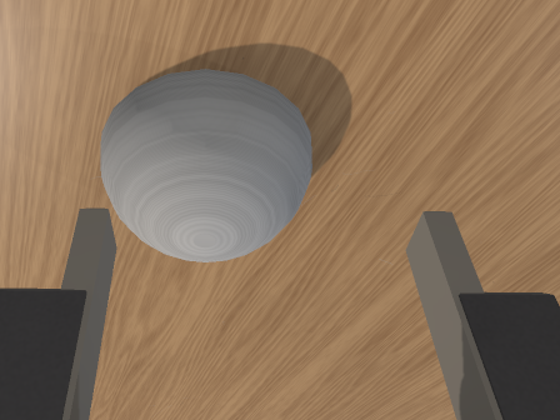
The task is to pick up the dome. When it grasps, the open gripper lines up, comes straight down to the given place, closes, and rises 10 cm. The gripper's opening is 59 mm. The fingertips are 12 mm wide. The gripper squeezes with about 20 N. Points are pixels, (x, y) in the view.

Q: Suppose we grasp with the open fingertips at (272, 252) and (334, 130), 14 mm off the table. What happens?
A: It slips out as the fingers close.
